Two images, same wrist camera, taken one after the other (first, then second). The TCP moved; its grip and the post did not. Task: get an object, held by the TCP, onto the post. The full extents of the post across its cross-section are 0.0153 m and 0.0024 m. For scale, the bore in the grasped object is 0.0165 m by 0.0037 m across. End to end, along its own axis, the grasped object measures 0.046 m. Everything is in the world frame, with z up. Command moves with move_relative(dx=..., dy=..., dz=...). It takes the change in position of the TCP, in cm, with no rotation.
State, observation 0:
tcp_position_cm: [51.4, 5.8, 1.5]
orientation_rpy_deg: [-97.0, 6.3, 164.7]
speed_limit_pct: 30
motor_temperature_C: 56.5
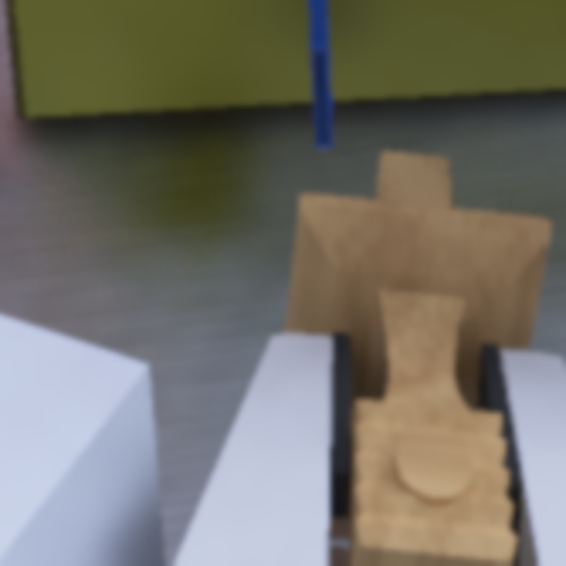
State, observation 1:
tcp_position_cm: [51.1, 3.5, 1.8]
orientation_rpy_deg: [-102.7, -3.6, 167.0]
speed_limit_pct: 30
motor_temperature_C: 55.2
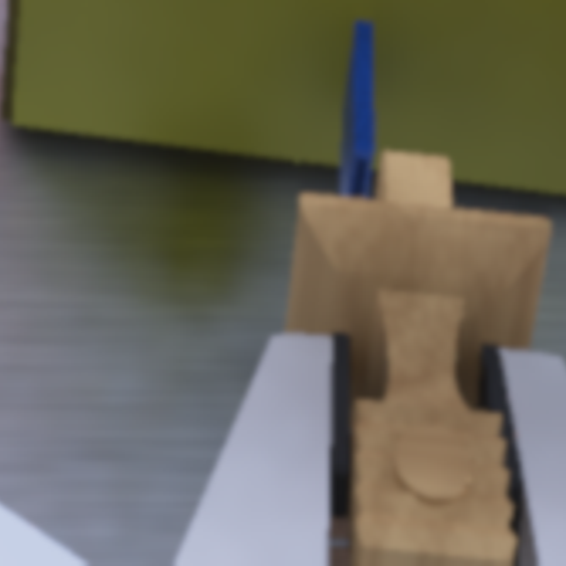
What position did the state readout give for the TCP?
[51.1, 3.5, 1.8]
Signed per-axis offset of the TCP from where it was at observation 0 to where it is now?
[-0.3, -2.3, 0.3]
